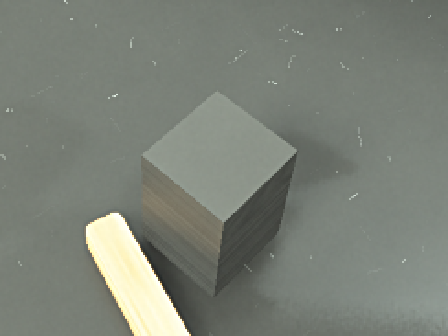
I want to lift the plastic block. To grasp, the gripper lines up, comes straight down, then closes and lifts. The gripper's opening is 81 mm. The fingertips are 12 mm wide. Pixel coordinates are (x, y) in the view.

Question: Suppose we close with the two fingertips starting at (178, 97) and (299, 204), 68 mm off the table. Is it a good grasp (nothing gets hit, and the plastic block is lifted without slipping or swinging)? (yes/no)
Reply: yes
